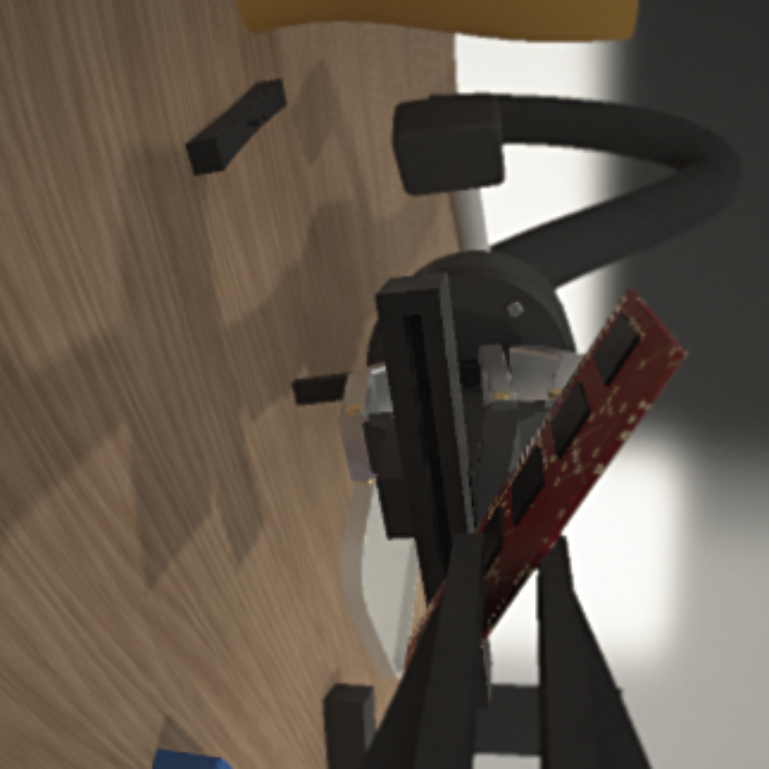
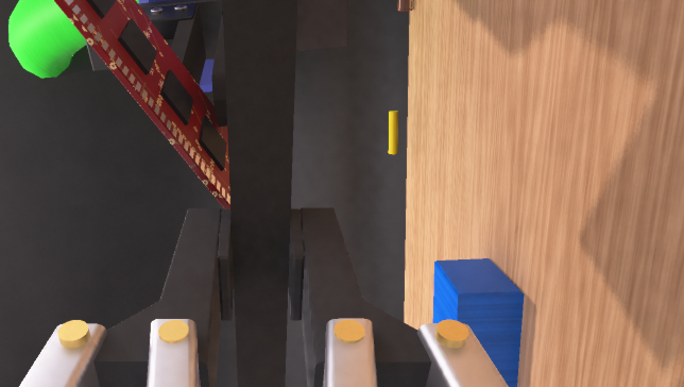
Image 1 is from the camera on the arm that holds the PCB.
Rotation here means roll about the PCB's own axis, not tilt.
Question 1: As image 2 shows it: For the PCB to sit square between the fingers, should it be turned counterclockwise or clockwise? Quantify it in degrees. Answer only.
Clockwise, 28°
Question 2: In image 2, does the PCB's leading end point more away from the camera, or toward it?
Toward
